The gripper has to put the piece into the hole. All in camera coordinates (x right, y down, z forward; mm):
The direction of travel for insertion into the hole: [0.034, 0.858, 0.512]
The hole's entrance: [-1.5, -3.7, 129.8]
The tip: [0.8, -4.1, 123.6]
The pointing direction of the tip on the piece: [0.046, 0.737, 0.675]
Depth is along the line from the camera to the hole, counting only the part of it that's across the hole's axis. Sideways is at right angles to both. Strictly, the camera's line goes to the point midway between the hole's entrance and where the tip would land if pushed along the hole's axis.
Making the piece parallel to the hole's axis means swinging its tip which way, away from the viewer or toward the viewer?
Toward
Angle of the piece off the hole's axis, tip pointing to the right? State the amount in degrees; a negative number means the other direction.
+1
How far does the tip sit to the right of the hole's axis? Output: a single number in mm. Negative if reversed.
+2.3
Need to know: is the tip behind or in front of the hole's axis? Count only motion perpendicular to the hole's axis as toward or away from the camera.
In front
